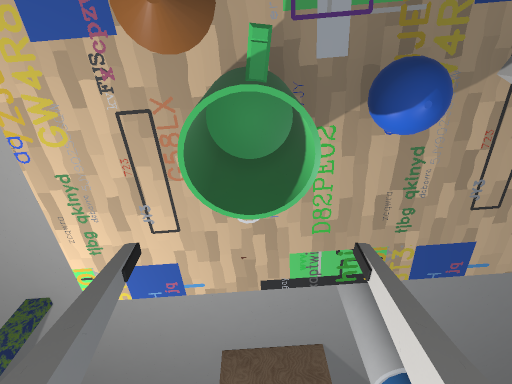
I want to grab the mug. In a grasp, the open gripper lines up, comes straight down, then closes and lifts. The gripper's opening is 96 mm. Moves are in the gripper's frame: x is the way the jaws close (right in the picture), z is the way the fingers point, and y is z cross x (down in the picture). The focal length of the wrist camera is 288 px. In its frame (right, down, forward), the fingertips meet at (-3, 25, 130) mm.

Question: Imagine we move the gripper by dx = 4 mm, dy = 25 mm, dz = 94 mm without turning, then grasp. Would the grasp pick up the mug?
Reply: No.

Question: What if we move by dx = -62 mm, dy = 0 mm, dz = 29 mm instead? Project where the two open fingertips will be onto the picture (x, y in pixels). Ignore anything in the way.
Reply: (40, 212) and (222, 212)

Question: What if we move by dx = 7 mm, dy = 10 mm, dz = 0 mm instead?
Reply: (159, 264) and (364, 264)

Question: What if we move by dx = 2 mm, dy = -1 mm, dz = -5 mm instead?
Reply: (140, 251) and (361, 251)

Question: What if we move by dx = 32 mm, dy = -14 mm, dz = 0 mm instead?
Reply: (211, 222) and (433, 222)

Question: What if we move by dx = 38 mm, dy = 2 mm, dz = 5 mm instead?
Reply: (227, 243) and (429, 243)

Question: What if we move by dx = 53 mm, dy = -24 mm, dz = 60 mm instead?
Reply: (257, 150) and (417, 151)
